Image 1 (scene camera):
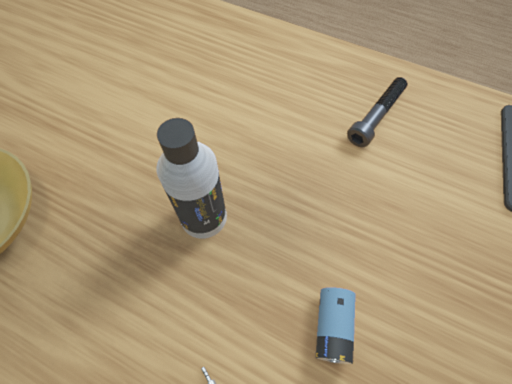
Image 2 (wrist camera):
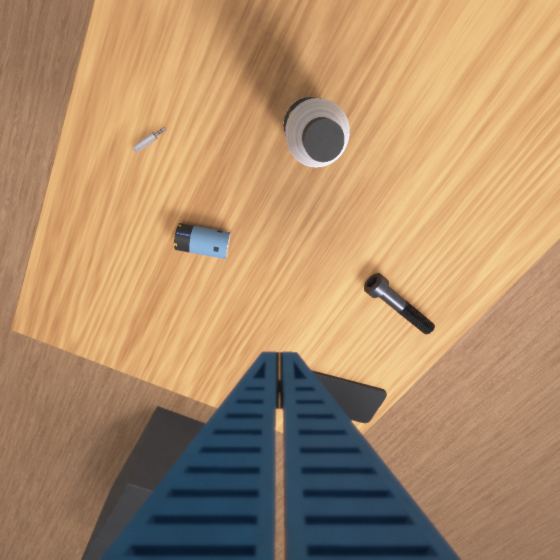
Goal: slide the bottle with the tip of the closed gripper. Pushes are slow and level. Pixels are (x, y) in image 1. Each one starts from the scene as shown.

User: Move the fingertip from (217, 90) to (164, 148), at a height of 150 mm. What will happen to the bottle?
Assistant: It starts to tip over.

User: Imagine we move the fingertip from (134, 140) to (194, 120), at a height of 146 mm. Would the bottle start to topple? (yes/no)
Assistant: yes

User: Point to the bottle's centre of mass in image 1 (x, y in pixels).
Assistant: (194, 189)
